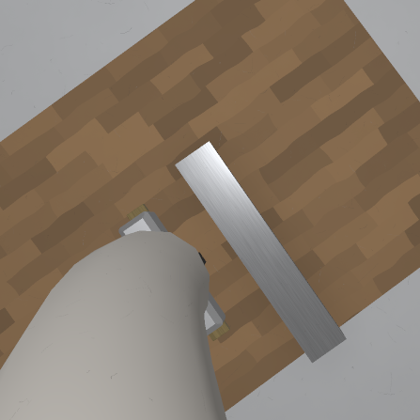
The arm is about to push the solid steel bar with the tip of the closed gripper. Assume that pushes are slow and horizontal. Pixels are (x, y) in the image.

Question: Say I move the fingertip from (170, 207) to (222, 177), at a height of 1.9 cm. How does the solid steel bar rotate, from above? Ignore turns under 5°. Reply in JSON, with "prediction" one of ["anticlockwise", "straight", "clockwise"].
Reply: {"prediction": "clockwise"}
